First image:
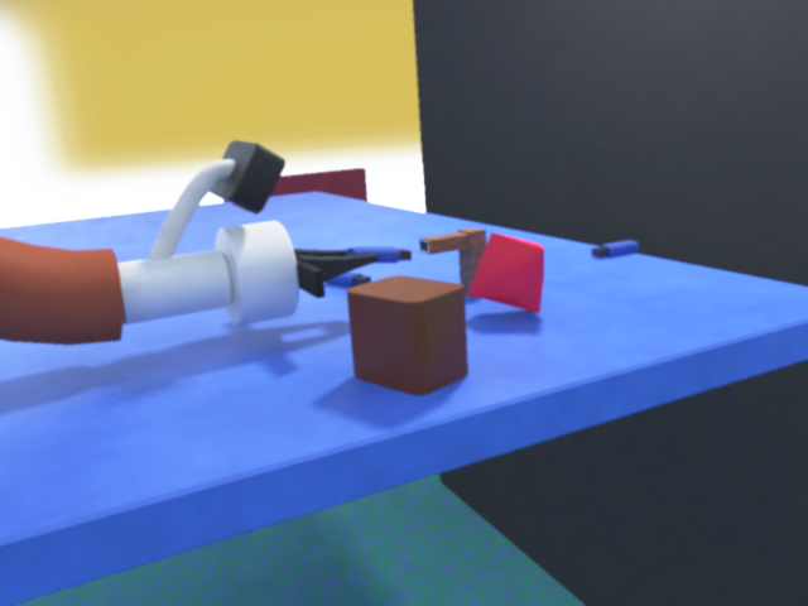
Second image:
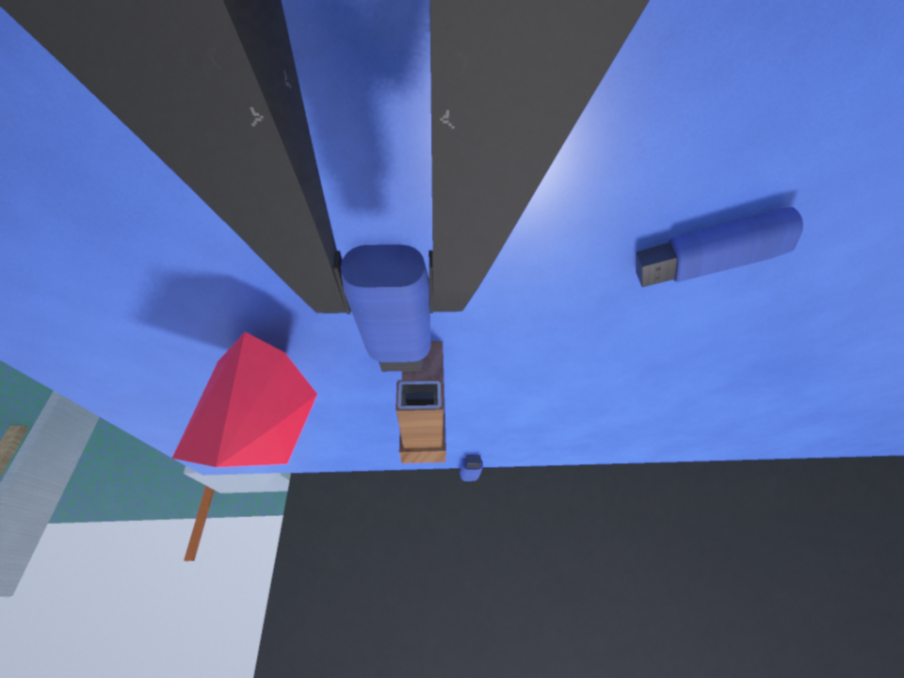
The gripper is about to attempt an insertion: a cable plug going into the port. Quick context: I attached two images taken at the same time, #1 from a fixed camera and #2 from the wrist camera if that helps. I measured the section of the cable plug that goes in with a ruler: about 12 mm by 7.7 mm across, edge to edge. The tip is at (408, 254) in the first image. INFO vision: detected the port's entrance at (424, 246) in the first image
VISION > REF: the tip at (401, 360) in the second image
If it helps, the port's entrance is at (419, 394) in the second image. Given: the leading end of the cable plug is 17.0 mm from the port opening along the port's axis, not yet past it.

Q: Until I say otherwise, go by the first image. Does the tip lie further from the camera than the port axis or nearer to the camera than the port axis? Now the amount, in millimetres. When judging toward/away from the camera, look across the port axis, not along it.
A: 4.0 mm nearer
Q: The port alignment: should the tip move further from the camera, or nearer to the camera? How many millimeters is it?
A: 4.0 mm further
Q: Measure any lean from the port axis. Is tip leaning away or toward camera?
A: away
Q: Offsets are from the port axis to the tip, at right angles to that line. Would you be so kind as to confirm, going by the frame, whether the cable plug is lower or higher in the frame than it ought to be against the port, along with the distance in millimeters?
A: Lower, 4.5 mm
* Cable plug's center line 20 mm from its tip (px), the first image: (384, 255)
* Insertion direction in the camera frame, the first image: [0.89, -0.17, 0.42]
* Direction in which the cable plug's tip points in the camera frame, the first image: [0.89, -0.04, 0.45]
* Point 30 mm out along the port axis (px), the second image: (415, 346)
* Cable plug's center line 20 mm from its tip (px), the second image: (395, 330)
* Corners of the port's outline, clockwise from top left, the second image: (401, 384), (437, 383), (438, 405), (400, 406)
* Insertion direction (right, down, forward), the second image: [-0.03, 0.56, 0.83]
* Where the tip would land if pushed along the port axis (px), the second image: (405, 385)
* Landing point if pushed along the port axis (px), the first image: (427, 251)
